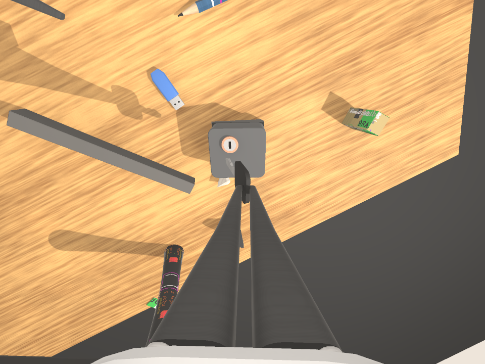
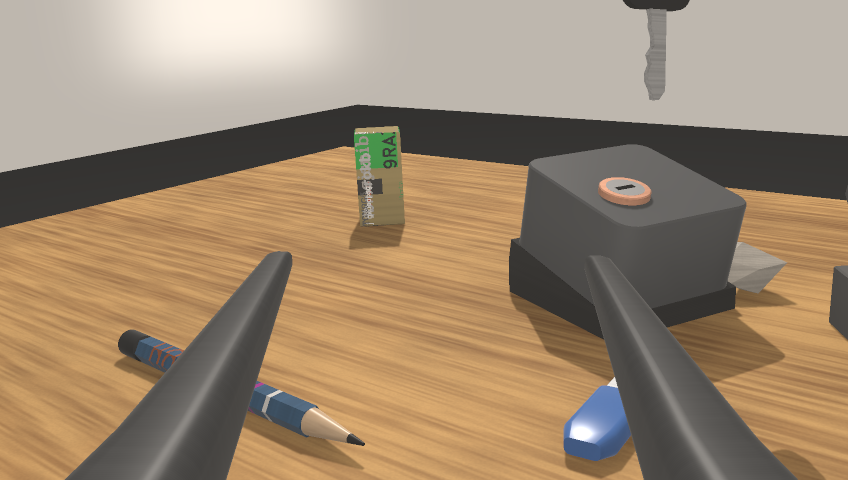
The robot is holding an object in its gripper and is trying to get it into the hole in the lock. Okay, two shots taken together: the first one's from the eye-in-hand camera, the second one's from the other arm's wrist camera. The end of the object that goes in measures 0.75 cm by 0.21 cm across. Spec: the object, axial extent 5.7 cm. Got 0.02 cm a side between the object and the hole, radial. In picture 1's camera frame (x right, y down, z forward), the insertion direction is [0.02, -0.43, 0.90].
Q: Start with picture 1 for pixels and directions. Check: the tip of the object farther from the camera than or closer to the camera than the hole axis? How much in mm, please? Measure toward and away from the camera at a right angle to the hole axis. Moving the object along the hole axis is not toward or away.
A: 5.1 mm farther
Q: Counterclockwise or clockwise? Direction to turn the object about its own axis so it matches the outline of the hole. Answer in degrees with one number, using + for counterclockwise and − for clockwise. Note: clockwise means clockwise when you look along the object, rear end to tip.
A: 1
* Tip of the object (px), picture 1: (226, 159)
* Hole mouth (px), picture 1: (229, 145)
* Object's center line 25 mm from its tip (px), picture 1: (234, 171)
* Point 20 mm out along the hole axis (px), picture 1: (228, 150)
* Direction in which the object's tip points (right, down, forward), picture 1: [-0.33, -0.49, 0.80]
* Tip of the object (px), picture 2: (654, 100)
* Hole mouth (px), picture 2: (625, 187)
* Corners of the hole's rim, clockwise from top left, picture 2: (614, 187), (631, 184), (636, 187), (618, 190)
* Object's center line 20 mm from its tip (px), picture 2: (655, 38)
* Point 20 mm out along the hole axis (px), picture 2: (634, 133)
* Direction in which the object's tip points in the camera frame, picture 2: [0.01, 0.99, 0.11]
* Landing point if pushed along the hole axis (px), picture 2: (638, 186)
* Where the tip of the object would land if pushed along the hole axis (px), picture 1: (229, 149)
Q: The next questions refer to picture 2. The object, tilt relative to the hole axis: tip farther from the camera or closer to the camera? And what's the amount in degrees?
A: 19 degrees closer
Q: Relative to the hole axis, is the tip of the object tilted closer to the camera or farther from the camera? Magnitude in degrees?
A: 19 degrees closer
